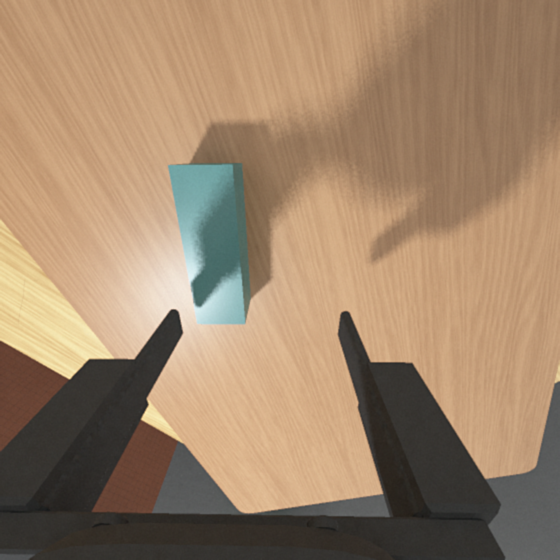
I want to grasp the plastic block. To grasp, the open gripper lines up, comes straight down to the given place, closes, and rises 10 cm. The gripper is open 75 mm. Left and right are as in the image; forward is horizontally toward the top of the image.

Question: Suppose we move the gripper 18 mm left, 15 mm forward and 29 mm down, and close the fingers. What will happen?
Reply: It's held firmly, and lifts cleanly.

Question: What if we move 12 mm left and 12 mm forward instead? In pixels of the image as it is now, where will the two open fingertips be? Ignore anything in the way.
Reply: (152, 300) and (315, 302)

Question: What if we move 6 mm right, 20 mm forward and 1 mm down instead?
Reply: (187, 283) and (355, 285)

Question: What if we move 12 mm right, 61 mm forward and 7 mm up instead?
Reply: (178, 187) and (396, 189)

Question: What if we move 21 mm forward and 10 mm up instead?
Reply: (164, 293) and (348, 295)

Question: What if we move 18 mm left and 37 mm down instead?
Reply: (175, 285) and (297, 286)

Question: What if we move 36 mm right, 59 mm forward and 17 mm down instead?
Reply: (256, 187) and (428, 189)

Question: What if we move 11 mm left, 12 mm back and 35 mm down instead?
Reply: (188, 303) and (307, 304)
